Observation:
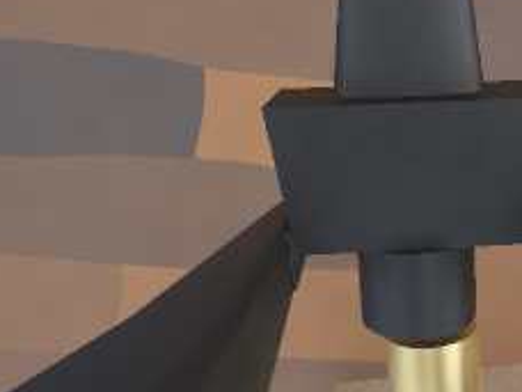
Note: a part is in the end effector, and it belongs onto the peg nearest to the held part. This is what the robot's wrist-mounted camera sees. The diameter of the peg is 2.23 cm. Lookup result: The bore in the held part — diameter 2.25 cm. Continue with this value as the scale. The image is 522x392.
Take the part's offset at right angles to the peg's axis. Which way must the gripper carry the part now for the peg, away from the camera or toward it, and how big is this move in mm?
Away from the camera, 2 mm.

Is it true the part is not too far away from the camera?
Yes

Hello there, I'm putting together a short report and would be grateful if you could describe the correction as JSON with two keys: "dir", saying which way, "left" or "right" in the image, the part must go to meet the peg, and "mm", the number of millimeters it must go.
{"dir": "right", "mm": 2}

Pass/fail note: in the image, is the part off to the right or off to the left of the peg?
Off to the left

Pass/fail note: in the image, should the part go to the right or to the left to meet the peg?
To the right

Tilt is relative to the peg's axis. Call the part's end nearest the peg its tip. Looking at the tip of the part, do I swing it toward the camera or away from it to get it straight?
Toward

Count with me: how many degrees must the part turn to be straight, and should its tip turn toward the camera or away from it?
4 degrees, toward the camera.

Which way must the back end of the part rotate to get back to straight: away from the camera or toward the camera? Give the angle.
Away from the camera, 4°

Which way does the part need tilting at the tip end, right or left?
Right

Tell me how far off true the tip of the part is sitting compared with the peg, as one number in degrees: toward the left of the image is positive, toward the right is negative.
2°

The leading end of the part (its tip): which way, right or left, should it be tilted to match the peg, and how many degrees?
Right, 2°
